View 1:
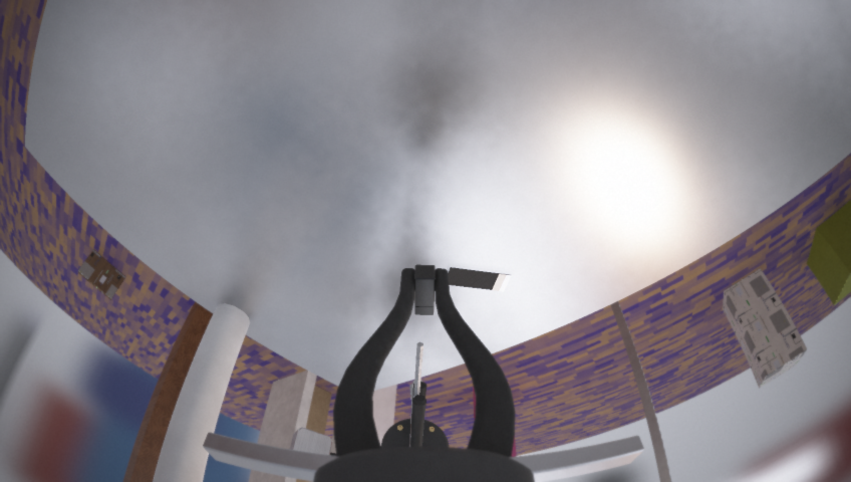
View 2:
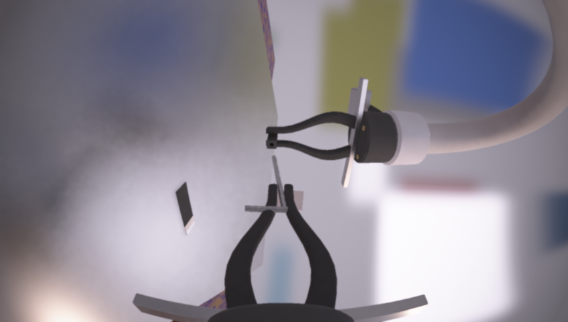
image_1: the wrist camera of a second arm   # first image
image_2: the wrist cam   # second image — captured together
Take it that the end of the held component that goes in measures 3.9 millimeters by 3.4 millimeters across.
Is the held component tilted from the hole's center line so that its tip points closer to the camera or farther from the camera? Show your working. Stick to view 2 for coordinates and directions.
Tip at (273, 156)
50 mm back along its center line: (280, 191)
If it were straight, that would be at (269, 194)
The difference has a component of 3.6 px closer to the camera
At about 1.14 px/mm, that's 3.6 / 1.14 = 3.2 mm
Its rear end leans asin(3.2 / 50) = 4° that way, so its tip points farther from the camera
Final answer: Farther

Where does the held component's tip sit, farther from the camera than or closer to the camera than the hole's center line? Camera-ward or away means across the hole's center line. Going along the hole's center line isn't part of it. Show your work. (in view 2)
View 2: tip at (273, 156), hole at (271, 144)
View 1: tip at (420, 344), hole at (424, 307)
Let g be the gap along the axis, d the offset away from view 2's camera, and s the offset to the right in view 2
s ≈ 3.4 mm
In view 2 it looks 9.9 mm out along the axis: 0.47 g + 0.88 d - 0.01 s = 9.9
In view 1 it looks 19.8 mm out along the axis: 0.67 g - 0.09 d + 0.74 s = 19.8
Solving: g = 25.5 mm, d = -2.3 mm
Final answer: Closer

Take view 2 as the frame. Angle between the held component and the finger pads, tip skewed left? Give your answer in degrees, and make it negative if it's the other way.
+7

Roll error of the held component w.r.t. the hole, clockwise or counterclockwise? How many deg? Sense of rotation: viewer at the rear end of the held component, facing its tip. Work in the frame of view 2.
Hard to tell from this view: probably between 21° clockwise and 18° counterclockwise. I'd look again from closer, or from another side.

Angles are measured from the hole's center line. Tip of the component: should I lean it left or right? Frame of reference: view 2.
Right.

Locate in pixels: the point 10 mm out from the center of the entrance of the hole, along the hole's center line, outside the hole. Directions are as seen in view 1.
(424, 320)

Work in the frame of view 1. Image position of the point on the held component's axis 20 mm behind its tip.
(418, 368)

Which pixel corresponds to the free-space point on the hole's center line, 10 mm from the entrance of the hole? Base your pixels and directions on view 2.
(270, 149)

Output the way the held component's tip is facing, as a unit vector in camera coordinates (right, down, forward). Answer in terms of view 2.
[-0.13, -0.48, 0.87]

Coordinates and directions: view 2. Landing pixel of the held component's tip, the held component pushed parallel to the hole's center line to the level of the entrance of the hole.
(275, 143)

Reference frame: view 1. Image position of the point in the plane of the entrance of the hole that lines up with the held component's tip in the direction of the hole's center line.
(420, 313)

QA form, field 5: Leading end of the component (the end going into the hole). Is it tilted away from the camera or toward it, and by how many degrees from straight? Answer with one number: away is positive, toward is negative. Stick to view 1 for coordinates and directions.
9°

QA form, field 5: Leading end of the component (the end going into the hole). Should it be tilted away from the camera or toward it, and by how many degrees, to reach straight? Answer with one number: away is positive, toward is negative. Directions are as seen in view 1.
-9°

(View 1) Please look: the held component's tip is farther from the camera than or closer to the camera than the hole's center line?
Closer

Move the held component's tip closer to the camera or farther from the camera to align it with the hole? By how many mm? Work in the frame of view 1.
3.7 mm farther
